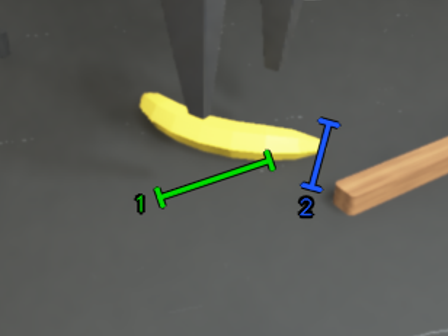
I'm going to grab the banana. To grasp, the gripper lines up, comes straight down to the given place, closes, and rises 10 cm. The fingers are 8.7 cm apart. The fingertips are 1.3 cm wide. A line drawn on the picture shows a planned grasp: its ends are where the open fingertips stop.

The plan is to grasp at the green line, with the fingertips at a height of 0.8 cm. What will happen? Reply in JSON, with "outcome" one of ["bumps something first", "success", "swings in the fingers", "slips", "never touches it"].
{"outcome": "bumps something first"}
